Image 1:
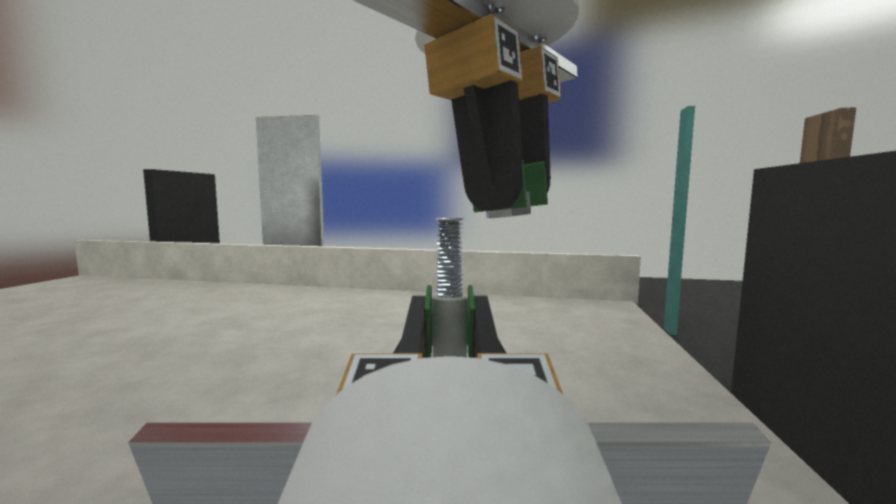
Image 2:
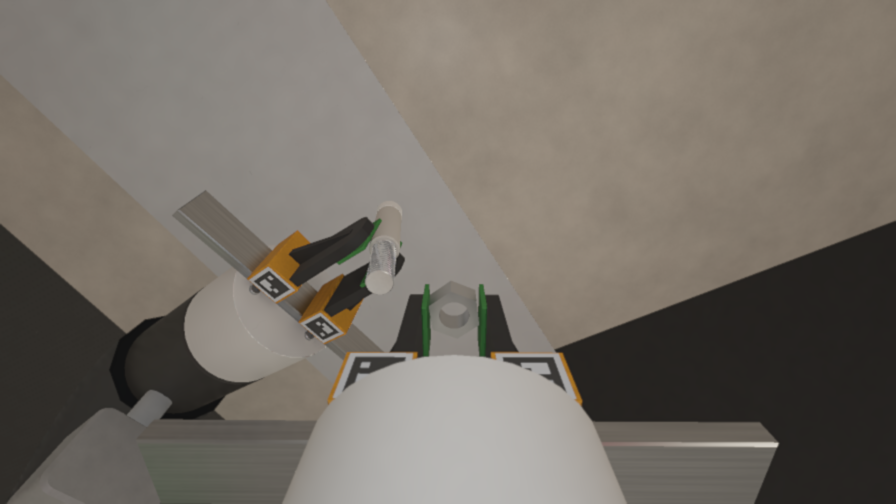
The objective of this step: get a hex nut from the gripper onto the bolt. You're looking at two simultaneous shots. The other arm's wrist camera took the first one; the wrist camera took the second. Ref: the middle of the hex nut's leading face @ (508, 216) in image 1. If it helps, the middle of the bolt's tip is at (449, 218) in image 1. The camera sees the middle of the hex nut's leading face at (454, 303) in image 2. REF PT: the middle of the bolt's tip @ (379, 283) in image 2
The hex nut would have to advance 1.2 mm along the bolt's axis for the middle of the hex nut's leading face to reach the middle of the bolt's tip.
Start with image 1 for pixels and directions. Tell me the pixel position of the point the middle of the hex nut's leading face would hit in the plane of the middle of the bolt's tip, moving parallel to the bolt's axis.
(508, 219)

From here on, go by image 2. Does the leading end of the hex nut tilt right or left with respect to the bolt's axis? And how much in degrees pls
6° right

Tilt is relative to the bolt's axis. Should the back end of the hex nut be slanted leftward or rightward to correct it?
It should be slanted rightward.

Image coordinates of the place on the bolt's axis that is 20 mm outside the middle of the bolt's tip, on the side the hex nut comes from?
(375, 316)

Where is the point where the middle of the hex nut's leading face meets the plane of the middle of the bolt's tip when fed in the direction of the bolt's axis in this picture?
(453, 301)

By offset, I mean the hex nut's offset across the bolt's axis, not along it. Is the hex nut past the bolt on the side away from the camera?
Yes

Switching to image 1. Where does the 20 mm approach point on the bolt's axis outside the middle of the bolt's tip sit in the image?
(449, 160)

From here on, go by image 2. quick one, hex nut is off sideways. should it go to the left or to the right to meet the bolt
to the left

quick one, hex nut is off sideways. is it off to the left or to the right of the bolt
to the right

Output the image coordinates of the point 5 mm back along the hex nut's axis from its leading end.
(454, 310)

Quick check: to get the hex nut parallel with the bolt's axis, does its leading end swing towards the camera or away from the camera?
Towards

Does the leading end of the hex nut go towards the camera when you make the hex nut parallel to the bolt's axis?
Yes

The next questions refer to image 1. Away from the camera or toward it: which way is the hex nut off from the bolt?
away
